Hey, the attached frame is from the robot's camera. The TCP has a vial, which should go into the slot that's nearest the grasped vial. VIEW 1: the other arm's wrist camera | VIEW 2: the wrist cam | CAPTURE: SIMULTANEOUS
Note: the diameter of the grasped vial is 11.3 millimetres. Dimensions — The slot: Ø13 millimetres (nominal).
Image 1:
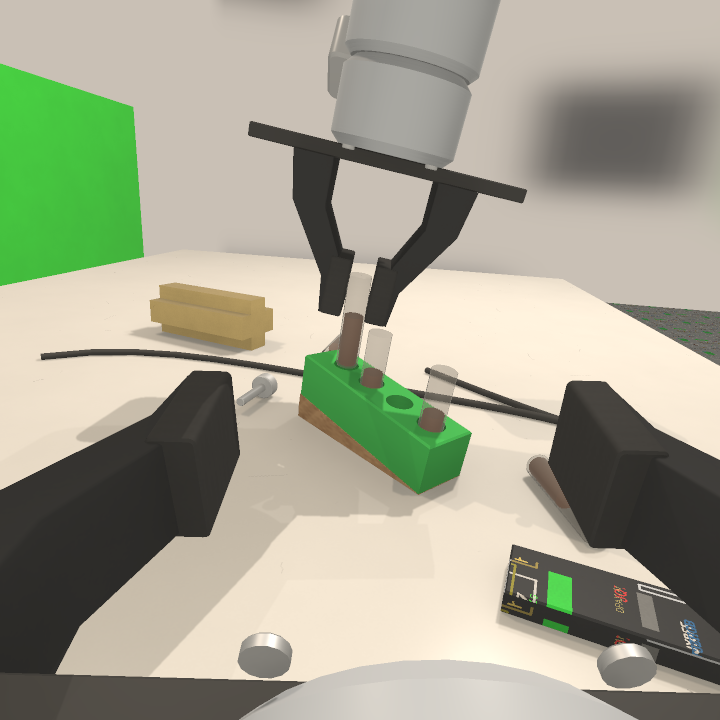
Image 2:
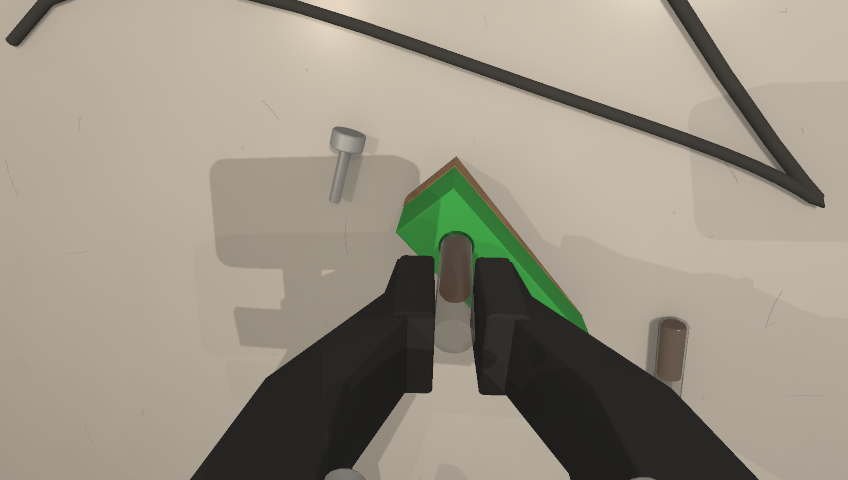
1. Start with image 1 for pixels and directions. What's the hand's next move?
It's lined up and straight, so slide it straight in.
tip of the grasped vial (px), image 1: (346, 364)
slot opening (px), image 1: (346, 364)
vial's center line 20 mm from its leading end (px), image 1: (352, 328)
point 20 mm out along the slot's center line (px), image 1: (352, 329)
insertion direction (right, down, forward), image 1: [-0.16, 0.90, 0.41]
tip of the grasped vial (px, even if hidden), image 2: (456, 246)
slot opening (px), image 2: (456, 246)
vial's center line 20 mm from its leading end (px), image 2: (455, 277)
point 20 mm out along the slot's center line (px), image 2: (455, 277)
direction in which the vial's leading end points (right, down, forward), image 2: [0.09, -0.48, 0.87]
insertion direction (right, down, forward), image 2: [0.08, -0.48, 0.87]
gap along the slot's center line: 0 mm
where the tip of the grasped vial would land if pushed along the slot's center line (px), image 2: (456, 246)
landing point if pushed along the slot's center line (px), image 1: (346, 364)
